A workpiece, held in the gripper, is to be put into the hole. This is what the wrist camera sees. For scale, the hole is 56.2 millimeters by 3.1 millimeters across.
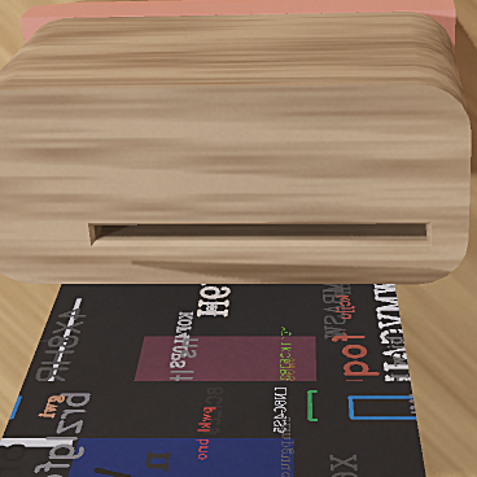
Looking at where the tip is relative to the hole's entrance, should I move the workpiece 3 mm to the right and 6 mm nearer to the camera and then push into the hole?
No. Tilt the workpiece's tail end 3.6° to the left, pivoting on its tip. Turn it 2.3° anticlockwise, as seen from its tail end. Then make that move, and slide it straight in.

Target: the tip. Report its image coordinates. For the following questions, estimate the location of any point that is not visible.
(228, 285)

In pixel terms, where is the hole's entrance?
(258, 234)

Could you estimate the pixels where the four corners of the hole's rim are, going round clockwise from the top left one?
(92, 226), (427, 225), (427, 242), (94, 242)

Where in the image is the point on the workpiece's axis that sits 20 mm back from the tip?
(219, 362)

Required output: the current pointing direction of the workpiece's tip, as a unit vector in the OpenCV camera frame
[0.00, -0.37, 0.93]

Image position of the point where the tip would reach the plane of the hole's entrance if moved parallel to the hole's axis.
(234, 259)

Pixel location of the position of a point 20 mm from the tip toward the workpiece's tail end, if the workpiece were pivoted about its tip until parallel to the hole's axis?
(210, 363)

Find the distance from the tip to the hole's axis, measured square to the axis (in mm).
7
